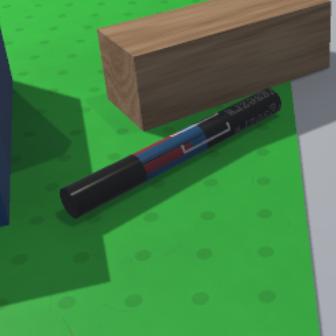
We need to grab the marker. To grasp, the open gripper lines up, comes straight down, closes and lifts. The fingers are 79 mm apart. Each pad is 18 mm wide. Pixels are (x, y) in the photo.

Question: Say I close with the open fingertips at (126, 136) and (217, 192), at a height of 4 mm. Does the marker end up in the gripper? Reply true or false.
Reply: true
